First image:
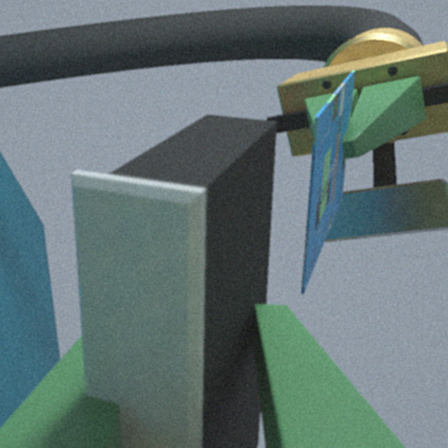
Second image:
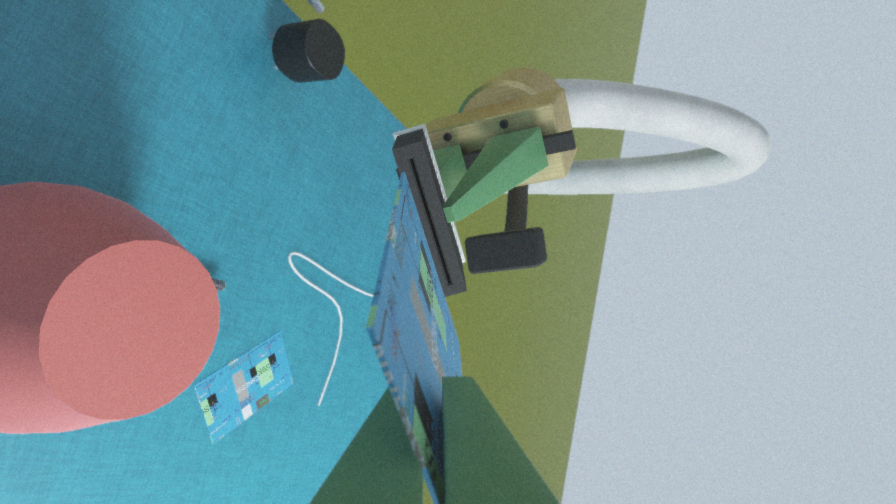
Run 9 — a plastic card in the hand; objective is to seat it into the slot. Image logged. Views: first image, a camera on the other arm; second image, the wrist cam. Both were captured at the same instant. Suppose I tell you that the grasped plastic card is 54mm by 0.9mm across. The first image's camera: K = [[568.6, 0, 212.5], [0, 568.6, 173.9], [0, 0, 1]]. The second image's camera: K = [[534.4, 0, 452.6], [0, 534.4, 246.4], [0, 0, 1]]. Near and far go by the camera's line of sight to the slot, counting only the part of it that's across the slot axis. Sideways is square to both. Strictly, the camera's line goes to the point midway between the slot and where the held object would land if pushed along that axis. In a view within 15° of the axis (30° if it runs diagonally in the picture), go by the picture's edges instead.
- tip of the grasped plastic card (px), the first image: x=308, y=210
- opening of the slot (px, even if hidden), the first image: x=235, y=293
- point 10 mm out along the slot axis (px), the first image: x=250, y=268
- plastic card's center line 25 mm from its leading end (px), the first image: x=323, y=182
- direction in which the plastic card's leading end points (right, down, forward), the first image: [-0.34, 0.31, -0.89]
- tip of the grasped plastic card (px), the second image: x=431, y=261
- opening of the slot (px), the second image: x=431, y=223
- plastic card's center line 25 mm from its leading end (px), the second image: x=432, y=300
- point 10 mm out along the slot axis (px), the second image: x=431, y=231
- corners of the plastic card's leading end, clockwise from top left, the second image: x=403, y=177, x=406, y=176, x=457, y=337, x=454, y=337
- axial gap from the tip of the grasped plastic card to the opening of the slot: 62 mm
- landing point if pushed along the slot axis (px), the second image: x=430, y=204
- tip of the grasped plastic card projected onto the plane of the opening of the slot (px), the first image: x=245, y=332
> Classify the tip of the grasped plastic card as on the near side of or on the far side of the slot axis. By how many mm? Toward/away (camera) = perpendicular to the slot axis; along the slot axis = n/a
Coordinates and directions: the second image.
8 mm to the near side
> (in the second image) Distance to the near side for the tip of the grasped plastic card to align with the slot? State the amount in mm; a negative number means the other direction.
-8
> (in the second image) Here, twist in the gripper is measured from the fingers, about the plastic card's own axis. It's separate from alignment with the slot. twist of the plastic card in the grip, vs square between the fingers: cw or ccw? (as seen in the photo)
ccw
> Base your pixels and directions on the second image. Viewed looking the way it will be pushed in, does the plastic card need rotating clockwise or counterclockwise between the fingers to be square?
clockwise
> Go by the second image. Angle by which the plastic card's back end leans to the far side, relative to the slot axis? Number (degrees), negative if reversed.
0
